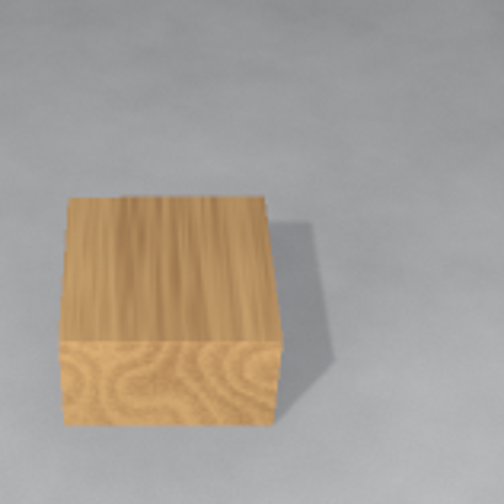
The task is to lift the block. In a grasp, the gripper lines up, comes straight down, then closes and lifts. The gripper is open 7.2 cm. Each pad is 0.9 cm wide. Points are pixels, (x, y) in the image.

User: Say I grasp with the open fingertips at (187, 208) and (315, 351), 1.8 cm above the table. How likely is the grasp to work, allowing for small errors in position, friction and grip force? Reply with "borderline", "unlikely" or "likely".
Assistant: unlikely
